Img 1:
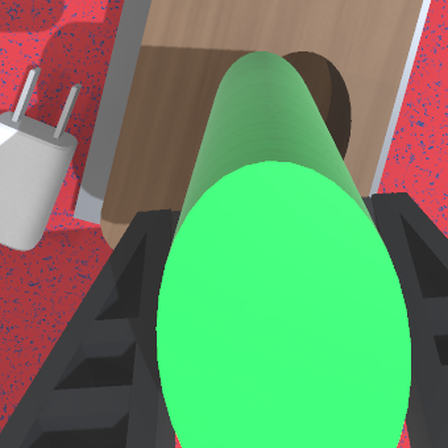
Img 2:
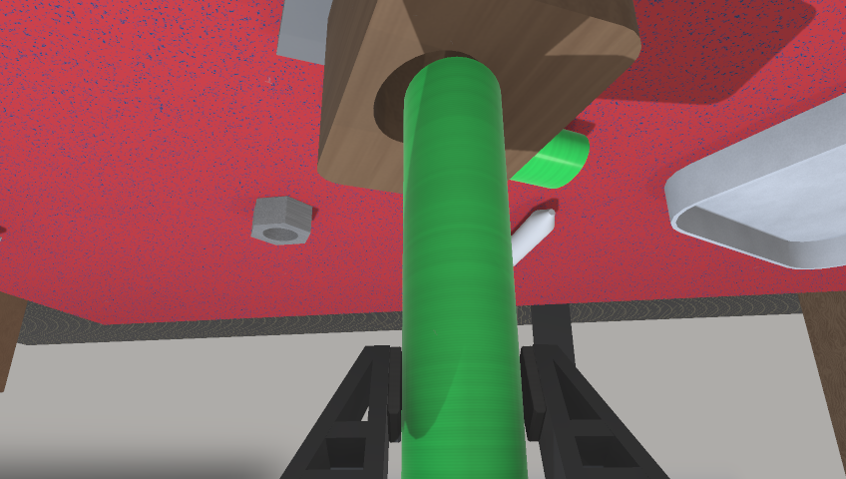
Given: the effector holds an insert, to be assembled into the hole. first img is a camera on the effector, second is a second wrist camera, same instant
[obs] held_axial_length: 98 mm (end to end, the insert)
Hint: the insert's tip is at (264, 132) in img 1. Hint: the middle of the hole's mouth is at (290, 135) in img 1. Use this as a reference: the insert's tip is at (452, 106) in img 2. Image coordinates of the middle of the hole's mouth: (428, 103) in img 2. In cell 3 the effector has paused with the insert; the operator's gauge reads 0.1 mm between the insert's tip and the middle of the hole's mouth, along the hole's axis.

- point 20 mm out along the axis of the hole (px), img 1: (296, 157)
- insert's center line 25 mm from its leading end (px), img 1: (267, 159)
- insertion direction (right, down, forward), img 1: [0.04, -0.10, 0.99]
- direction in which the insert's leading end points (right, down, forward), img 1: [0.04, -0.10, 0.99]
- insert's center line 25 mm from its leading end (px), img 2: (455, 202)
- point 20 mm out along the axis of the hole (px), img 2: (429, 178)
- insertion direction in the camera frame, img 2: [-0.01, -0.93, 0.37]
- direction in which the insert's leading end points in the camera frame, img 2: [-0.01, -0.93, 0.37]
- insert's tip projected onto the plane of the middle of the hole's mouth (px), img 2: (452, 106)
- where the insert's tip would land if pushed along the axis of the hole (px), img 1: (264, 132)

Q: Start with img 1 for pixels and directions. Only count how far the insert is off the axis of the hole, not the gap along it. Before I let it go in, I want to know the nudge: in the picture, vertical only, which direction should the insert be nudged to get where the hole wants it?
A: Down

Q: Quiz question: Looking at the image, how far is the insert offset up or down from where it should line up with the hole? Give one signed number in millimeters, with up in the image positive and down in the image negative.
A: +0.8 mm

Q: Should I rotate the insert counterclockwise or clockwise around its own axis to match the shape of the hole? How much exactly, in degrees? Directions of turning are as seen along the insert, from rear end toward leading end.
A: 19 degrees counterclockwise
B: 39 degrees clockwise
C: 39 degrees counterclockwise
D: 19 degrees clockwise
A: D

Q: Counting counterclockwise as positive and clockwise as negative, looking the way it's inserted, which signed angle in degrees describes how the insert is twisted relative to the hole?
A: 19°

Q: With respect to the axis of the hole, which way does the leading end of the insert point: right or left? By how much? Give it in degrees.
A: 0 degrees

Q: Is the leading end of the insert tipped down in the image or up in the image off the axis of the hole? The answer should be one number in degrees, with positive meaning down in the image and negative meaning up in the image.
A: 0
